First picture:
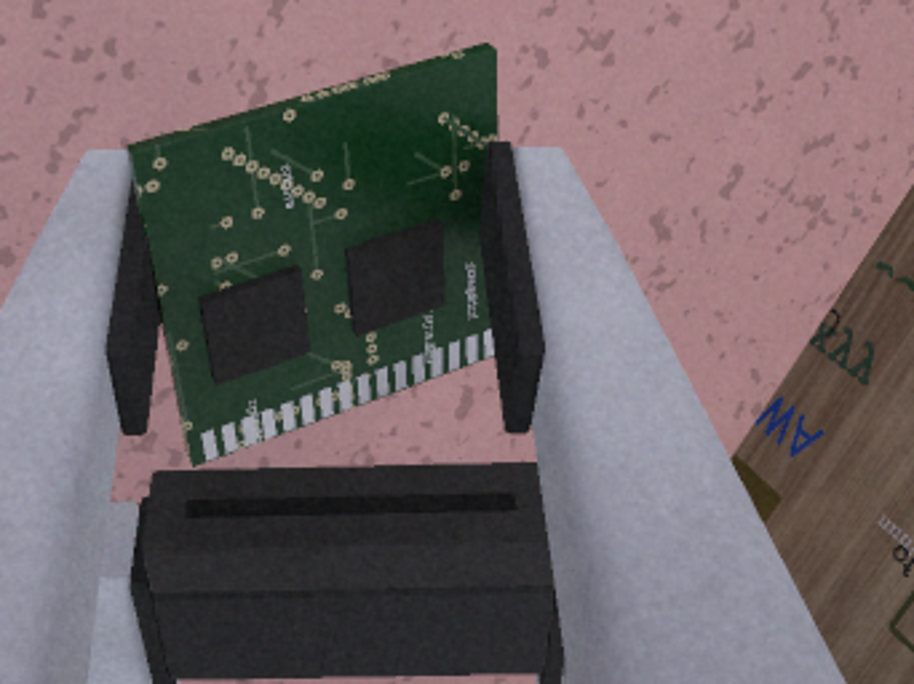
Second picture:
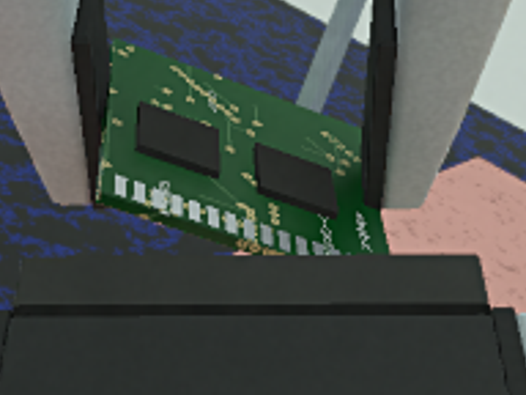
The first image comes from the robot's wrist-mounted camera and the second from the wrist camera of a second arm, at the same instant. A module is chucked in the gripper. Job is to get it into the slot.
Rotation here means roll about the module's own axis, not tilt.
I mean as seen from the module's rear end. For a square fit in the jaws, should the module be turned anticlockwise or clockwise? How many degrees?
clockwise, 23 degrees
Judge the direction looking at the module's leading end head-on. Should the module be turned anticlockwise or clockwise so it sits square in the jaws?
anticlockwise
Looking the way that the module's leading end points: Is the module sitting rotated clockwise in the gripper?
no
